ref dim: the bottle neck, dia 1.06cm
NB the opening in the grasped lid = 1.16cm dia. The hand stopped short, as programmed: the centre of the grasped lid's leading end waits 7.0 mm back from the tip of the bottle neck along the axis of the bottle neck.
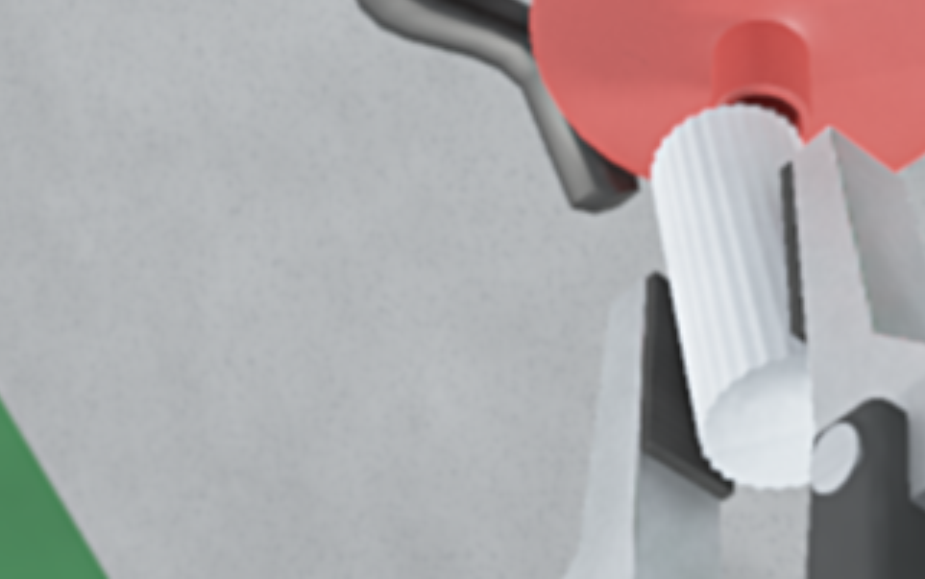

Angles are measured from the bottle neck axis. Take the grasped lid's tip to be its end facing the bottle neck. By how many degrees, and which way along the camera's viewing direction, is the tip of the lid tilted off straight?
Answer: 3° away from the camera
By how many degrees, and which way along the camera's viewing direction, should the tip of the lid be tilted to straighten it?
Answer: 3° toward the camera
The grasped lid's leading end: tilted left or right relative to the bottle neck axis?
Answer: left
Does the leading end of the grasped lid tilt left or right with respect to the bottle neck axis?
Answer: left
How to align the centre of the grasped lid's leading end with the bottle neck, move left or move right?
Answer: right
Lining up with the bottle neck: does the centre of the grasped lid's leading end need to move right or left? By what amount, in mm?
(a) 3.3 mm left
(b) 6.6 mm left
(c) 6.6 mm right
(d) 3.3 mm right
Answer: d
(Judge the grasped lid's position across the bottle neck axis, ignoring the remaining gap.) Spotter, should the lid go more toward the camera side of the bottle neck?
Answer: No
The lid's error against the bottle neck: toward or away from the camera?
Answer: Toward
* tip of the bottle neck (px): x=761, y=125
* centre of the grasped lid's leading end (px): x=728, y=166
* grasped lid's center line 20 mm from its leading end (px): x=769, y=325
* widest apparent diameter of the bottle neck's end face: 102 px
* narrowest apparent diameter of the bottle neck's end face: 77 px
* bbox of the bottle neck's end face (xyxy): [710, 86, 812, 163]
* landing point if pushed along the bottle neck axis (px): x=729, y=116
